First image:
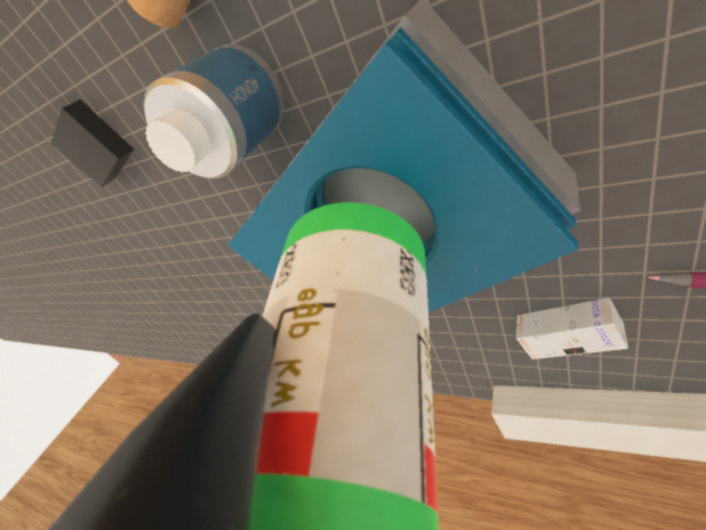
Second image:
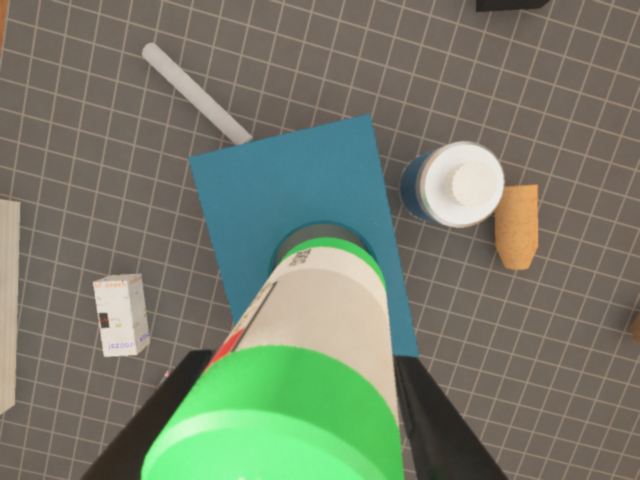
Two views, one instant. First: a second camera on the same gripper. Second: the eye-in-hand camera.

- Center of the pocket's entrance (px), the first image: (368, 229)
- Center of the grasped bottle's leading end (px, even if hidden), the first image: (354, 254)
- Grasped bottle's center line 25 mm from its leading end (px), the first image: (348, 304)
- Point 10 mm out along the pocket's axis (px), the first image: (361, 243)
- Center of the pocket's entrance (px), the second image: (323, 276)
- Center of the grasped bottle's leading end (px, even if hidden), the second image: (329, 289)
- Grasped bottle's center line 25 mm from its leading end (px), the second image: (322, 314)
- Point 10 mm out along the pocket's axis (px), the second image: (324, 280)
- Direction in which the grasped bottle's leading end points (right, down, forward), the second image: [0.16, -0.30, 0.94]
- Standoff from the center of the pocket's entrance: 19.3 mm
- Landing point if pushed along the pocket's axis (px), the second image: (327, 279)
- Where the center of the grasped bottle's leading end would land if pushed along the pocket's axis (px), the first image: (369, 224)
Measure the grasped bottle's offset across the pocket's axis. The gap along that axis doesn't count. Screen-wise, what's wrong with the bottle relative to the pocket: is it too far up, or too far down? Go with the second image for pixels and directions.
It's too far down on the screen.
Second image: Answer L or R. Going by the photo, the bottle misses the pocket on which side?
R
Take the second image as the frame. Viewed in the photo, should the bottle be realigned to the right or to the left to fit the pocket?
Left
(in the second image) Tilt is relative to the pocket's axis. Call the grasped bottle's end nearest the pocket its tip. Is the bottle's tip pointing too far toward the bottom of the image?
No
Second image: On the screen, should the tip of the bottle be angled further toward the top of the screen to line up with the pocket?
No
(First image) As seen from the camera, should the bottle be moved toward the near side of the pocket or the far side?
far
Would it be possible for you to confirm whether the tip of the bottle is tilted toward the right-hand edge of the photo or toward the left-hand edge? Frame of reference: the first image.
It is tilted toward the left-hand edge.
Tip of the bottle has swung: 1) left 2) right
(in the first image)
1
